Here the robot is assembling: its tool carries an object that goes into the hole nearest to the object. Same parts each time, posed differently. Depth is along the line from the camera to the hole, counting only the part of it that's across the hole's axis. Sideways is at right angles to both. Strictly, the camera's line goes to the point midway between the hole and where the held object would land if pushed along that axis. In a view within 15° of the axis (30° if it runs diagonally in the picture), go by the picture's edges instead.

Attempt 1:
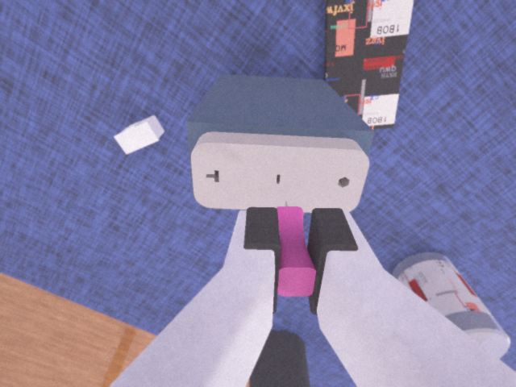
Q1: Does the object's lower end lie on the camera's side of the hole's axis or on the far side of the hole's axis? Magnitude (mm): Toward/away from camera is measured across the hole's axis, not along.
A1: Far side, 5 mm

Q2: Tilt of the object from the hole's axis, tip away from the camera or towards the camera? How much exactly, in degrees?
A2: Away, 0.1°
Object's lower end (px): x=286, y=205
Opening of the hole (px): x=278, y=179

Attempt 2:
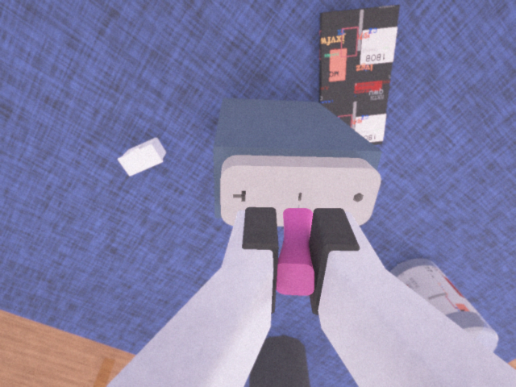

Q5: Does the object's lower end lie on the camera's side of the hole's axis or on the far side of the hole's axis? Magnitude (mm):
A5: Camera's side, 6 mm

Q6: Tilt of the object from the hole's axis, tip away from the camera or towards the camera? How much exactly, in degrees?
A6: Away, 5.6°
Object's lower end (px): x=298, y=208
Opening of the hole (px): x=299, y=196

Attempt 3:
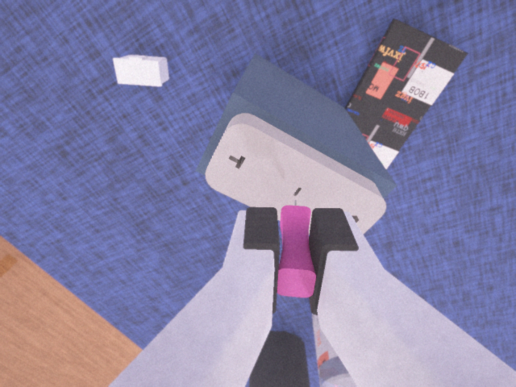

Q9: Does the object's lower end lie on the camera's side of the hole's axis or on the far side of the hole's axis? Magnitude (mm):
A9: Far side, 2 mm

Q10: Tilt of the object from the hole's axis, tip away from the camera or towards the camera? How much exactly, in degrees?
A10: Towards, 0.6°
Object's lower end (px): x=295, y=203
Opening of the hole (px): x=297, y=191

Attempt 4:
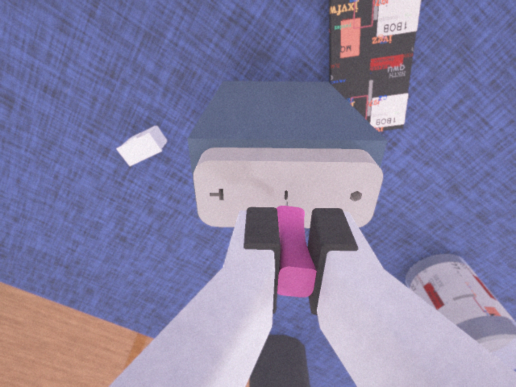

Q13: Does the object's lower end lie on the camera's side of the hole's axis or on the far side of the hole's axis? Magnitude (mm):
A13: Far side, 2 mm

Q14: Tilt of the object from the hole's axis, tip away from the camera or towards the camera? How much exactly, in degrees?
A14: Away, 0.3°
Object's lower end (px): x=286, y=205
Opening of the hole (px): x=286, y=195

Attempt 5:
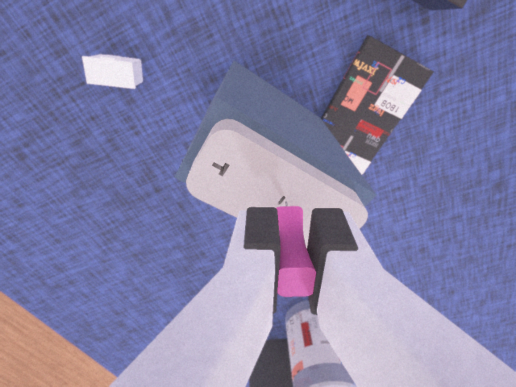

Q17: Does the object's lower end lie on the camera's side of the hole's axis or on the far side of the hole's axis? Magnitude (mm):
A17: Far side, 1 mm

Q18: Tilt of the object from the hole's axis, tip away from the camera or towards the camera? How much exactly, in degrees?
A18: Towards, 0.2°
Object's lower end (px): x=286, y=205
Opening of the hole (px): x=281, y=200

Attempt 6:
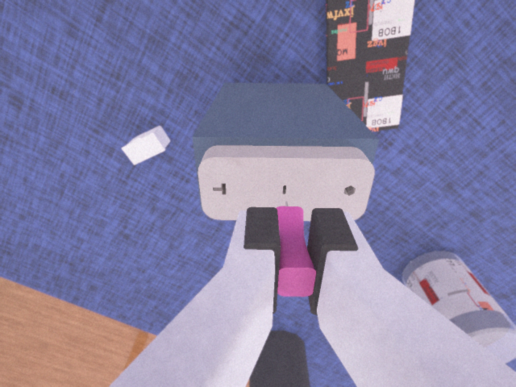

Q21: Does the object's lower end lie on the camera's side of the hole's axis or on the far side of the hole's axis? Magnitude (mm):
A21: 0 mm

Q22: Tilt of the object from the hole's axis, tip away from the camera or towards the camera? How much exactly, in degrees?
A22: 0.0°
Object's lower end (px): x=286, y=205
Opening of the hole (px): x=284, y=190

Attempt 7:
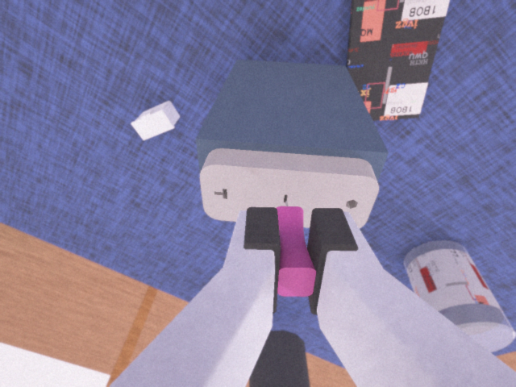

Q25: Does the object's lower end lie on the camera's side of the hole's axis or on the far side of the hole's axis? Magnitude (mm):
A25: Camera's side, 4 mm

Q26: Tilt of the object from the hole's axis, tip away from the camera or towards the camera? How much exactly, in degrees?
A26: Away, 8.1°
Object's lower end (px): x=286, y=205
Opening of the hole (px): x=285, y=198

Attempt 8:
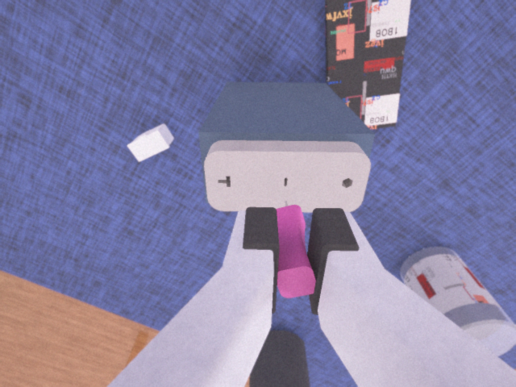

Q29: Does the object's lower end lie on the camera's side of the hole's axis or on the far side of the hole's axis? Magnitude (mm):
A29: Camera's side, 1 mm

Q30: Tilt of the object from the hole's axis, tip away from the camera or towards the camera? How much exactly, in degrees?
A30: Towards, 0.4°
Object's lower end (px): x=287, y=204
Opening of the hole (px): x=285, y=182
